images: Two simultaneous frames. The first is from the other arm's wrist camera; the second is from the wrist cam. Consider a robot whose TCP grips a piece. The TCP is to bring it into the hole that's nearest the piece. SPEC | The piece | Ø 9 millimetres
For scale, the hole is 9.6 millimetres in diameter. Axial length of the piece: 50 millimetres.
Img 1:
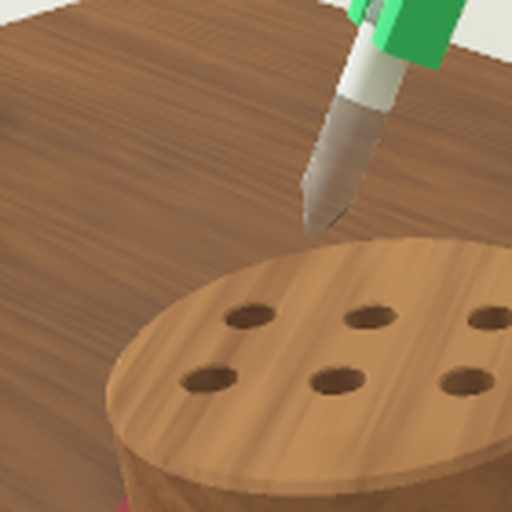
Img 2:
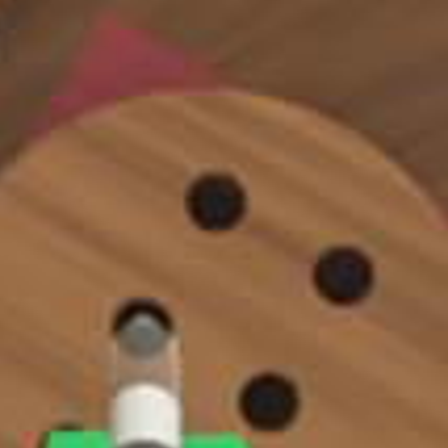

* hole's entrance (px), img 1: (338, 379)
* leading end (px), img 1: (311, 235)
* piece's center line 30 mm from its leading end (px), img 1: (374, 71)
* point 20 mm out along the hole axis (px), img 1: (321, 278)
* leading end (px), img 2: (143, 323)
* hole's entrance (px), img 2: (141, 328)
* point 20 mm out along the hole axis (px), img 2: (138, 326)
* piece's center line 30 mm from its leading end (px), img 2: (144, 437)
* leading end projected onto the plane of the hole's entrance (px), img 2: (147, 326)
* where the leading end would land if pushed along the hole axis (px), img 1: (335, 377)

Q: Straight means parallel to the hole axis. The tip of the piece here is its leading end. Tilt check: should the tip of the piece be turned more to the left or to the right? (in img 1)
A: right

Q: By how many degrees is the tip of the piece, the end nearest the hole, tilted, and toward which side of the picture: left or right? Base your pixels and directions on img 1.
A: 29° to the left

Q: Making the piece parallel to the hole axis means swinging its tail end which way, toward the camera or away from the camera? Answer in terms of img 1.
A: toward

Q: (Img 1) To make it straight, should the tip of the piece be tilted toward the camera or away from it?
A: The tip should be tilted 8° away from the camera.
